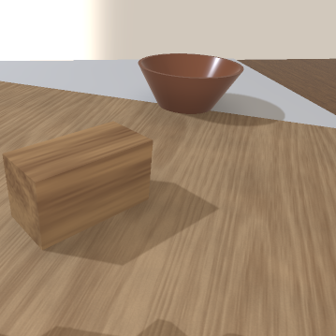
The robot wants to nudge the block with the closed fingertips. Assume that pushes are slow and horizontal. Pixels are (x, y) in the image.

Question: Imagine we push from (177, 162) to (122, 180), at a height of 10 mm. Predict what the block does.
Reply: It slides along with almost no turn.
